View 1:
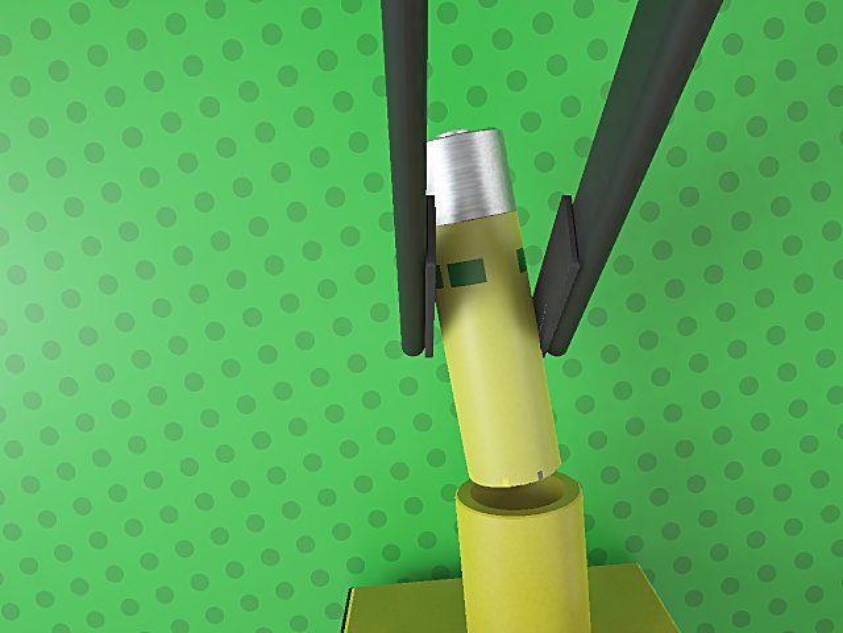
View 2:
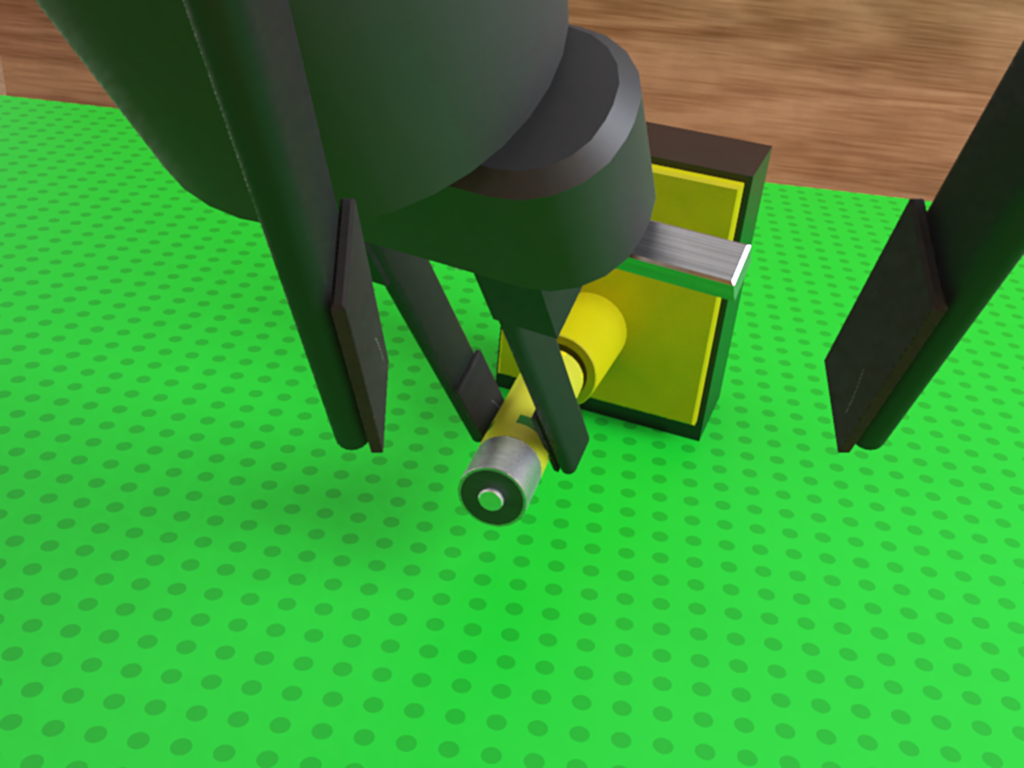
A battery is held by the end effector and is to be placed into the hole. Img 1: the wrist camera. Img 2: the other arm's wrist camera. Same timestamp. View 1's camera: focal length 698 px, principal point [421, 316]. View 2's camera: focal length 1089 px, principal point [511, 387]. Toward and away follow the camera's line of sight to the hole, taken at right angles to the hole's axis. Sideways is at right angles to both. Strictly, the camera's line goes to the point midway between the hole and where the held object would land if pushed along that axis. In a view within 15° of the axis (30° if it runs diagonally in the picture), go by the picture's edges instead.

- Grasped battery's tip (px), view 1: [514, 469]
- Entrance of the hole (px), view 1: [517, 489]
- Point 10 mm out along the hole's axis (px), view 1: [514, 441]
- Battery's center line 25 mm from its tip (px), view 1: [492, 347]
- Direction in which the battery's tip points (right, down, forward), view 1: [0.19, 0.97, 0.14]
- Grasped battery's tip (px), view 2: [553, 375]
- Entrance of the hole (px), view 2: [557, 371]
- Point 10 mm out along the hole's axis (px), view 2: [546, 386]
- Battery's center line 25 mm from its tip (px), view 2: [532, 417]
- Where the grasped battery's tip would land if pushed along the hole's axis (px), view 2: [558, 368]
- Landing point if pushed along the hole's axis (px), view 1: [516, 492]
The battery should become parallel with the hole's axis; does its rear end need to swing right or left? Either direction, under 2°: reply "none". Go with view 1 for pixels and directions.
Right
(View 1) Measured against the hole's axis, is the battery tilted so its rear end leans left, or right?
Left
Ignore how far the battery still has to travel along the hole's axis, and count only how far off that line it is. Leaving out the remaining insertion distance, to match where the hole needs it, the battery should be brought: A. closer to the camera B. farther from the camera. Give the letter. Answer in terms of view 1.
B
